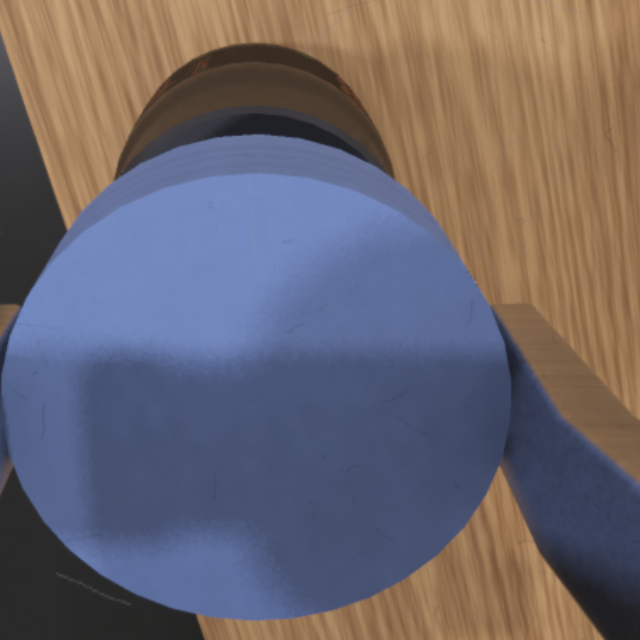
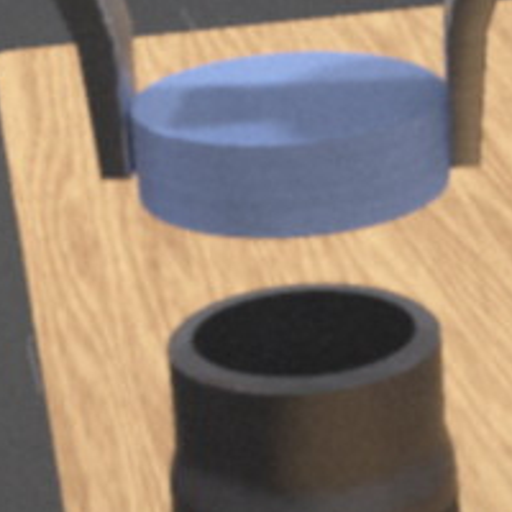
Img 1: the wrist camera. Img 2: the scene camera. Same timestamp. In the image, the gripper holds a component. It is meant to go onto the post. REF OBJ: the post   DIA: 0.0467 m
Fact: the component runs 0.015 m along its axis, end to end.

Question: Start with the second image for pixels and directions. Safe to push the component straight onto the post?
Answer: Yes. It's lined up and straight, so slide it straight on.
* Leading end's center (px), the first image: [255, 346]
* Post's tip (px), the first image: [254, 263]
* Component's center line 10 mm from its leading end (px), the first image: [255, 390]
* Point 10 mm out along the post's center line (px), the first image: [254, 290]
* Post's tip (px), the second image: [303, 331]
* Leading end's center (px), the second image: [294, 184]
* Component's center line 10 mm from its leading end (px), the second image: [290, 127]
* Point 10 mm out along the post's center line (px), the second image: [300, 276]
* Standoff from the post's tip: 26.4 mm
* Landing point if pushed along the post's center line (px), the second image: [304, 331]
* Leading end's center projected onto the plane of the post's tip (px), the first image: [255, 263]
